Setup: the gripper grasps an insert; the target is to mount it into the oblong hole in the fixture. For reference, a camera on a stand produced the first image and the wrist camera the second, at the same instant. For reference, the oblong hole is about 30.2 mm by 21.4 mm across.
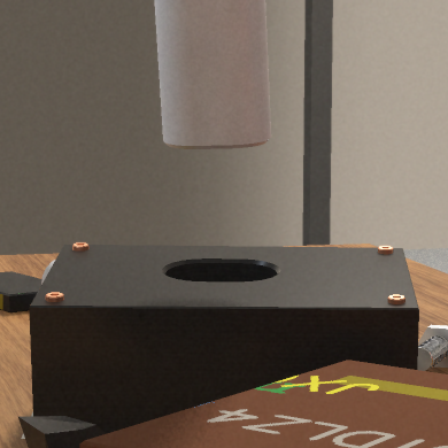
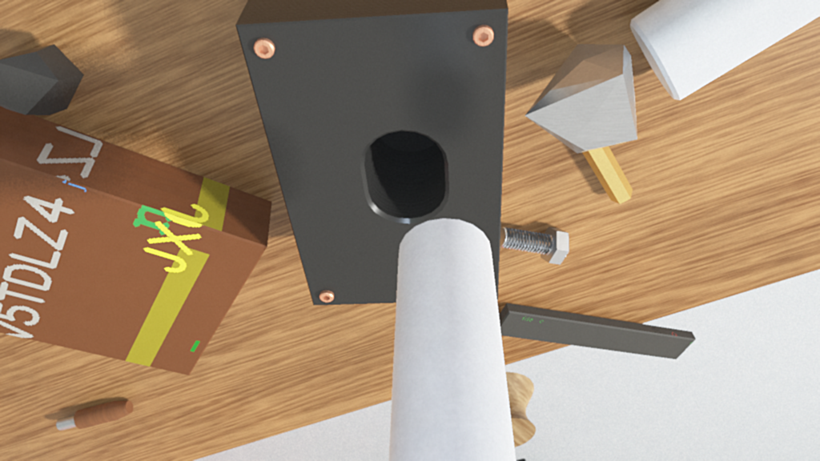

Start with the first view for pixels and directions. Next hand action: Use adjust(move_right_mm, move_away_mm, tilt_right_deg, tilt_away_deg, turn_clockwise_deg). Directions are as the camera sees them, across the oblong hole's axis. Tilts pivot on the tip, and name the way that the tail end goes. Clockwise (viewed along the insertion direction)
adjust(0.9, -10.1, 3, -1, -1)
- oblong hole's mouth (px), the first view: x=221, y=269
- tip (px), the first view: x=217, y=142
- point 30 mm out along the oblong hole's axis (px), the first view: x=221, y=162
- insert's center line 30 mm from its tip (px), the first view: x=211, y=32
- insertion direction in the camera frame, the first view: [-0.04, 0.96, 0.27]
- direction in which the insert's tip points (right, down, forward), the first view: [0.01, 0.96, 0.27]
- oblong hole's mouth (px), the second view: x=405, y=179
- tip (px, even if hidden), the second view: x=445, y=264
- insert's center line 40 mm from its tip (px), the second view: x=450, y=419
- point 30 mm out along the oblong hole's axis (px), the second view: x=402, y=259
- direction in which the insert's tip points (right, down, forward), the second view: [0.02, -0.65, 0.76]
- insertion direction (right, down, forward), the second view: [0.02, -0.68, 0.73]
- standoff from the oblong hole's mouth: 33 mm
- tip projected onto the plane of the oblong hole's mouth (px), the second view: x=442, y=174
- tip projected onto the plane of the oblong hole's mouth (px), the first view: x=218, y=260
